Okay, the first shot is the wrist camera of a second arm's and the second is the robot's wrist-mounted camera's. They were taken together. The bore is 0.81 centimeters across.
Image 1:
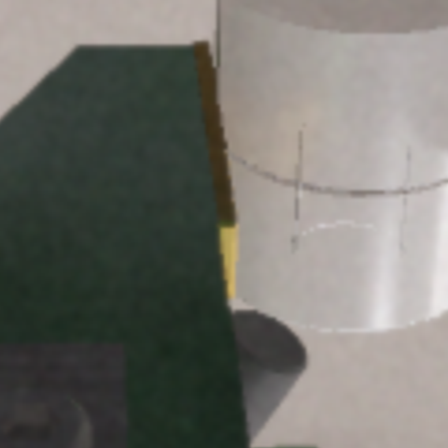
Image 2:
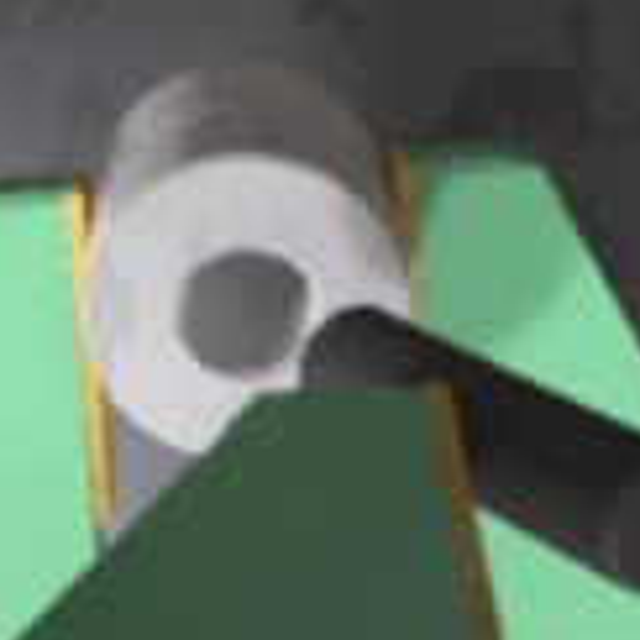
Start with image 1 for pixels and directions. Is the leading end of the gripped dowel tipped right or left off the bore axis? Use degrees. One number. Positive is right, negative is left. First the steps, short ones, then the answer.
Leading end at (268, 338)
10 mm back along its center line: (205, 427)
If it were straight, that would be at (262, 437)
The difference has a component of 57.5 px left
At about 12.77 px/mm, that's 57.5 / 12.77 = 4.5 mm
Its tail end leans asin(4.5 / 10) = 27° that way, so its leading end points right
Final answer: 27

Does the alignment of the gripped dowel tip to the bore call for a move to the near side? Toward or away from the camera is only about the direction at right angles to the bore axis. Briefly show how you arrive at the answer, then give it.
Image 1: leading end at (268, 338), bore at (347, 256)
Image 2: leading end at (349, 362), bore at (248, 312)
Let g be the gap along the axis, d the offset away from image 1's camera, and s the offset to the right in image 1
s ≈ -5.5 mm
In image 1 it looks 6.7 mm out along the axis: 0.84 g - 0.54 d - 0.01 s = 6.7
In image 2 it looks 3.4 mm out along the axis: 0.35 g - 0.93 d + 0.15 s = 3.4
Solving: g = 6.6 mm, d = -2.1 mm
Final answer: no
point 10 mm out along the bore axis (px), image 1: (338, 360)
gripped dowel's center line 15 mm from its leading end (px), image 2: (493, 437)
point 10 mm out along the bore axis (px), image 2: (253, 372)
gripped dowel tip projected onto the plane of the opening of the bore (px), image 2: (342, 323)
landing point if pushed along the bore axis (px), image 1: (272, 268)
